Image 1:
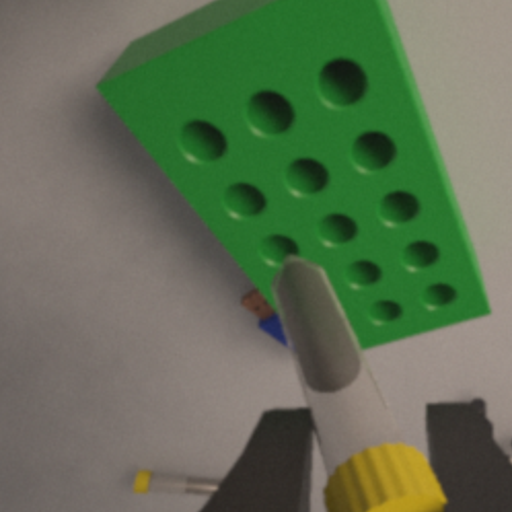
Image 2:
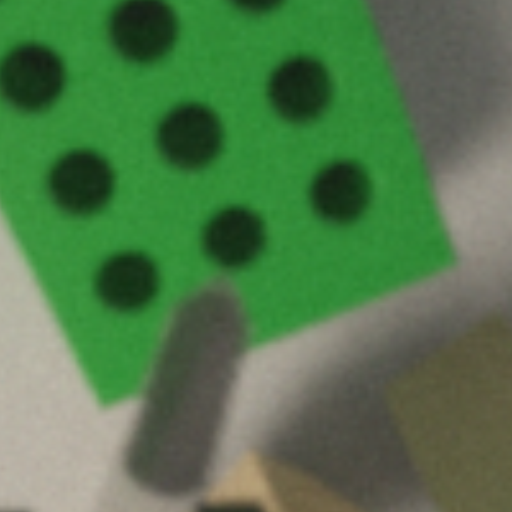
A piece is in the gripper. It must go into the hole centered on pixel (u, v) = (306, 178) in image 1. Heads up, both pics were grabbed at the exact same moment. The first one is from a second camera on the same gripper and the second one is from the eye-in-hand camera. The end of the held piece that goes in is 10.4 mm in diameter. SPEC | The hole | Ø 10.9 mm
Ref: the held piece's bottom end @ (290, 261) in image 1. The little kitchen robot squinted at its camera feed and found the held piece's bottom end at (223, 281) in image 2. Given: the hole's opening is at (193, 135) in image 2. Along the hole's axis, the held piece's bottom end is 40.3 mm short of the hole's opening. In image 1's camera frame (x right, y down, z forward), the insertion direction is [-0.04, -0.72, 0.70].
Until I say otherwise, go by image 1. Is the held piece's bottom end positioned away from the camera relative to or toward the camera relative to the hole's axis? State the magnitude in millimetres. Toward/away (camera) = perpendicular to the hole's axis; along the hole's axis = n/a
6.5 mm toward

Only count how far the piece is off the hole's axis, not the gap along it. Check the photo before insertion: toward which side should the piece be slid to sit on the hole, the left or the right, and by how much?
The right, 1.4 mm

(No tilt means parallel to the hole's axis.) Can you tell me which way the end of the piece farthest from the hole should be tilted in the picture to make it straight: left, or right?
Left

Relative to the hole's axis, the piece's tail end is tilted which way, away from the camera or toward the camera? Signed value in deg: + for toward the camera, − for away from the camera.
13.9
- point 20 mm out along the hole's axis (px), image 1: (301, 225)
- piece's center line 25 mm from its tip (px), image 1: (319, 335)
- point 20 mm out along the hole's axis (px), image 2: (206, 178)
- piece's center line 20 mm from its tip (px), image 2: (191, 382)
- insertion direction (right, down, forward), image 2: [0.02, -0.31, 0.95]
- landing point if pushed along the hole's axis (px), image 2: (194, 176)
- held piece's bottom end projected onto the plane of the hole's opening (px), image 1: (303, 155)
